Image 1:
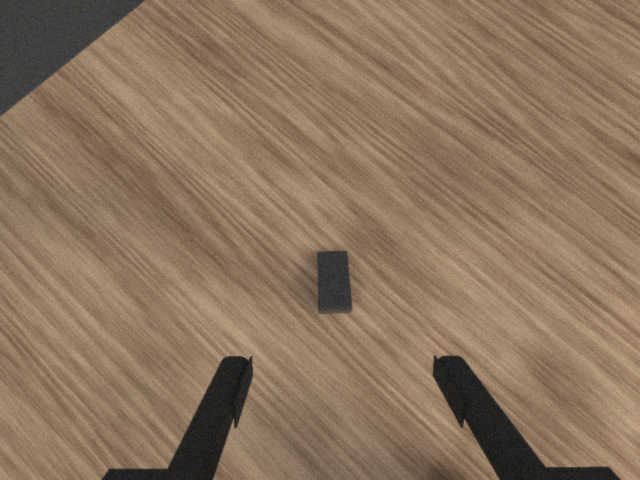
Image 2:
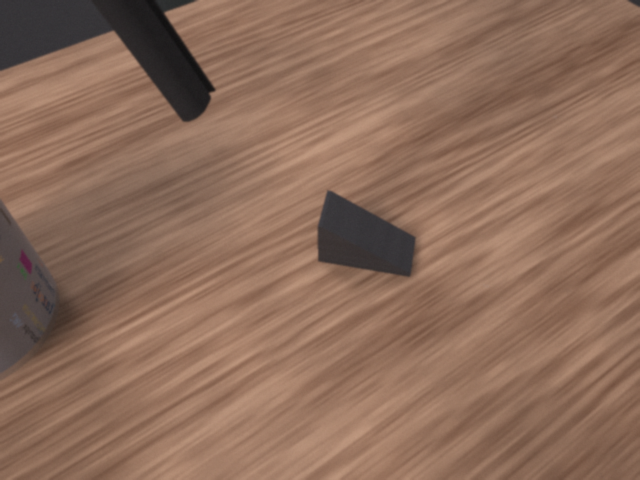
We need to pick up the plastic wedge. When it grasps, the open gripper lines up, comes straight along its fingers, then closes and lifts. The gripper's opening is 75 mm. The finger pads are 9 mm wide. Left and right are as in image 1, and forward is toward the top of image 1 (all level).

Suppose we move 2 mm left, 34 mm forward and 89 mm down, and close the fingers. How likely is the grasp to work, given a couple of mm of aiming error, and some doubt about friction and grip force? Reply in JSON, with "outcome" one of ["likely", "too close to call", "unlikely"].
{"outcome": "too close to call"}
